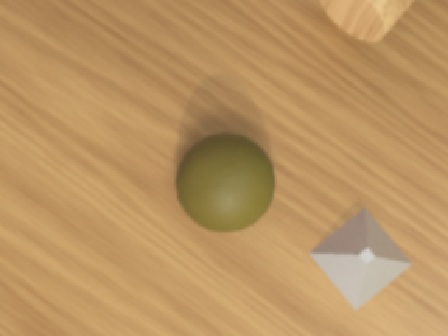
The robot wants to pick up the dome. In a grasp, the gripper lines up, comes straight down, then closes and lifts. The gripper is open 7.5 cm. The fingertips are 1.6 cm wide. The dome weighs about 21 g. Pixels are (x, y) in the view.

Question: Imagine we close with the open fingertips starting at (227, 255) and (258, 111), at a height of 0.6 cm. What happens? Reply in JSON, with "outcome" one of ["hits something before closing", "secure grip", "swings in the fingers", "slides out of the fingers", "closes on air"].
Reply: {"outcome": "secure grip"}
